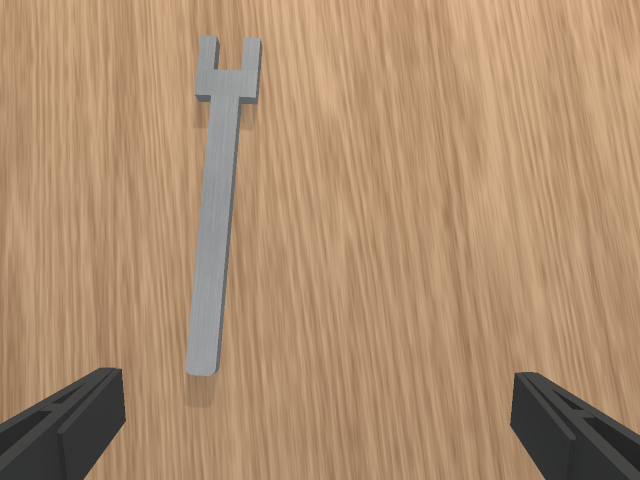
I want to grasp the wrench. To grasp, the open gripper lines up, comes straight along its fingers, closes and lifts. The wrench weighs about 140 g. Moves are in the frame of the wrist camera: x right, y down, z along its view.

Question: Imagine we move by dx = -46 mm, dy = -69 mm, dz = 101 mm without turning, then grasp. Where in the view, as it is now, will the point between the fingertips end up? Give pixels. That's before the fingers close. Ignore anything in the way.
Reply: [218, 175]

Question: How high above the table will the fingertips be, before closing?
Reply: 7 mm

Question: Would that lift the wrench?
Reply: Yes.

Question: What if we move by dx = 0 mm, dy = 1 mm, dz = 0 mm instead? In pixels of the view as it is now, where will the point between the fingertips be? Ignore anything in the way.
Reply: [317, 401]

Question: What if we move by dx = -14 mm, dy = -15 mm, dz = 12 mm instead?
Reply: [268, 329]

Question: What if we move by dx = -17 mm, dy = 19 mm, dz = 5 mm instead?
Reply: [254, 464]

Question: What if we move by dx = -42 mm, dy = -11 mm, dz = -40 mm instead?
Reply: [70, 409]
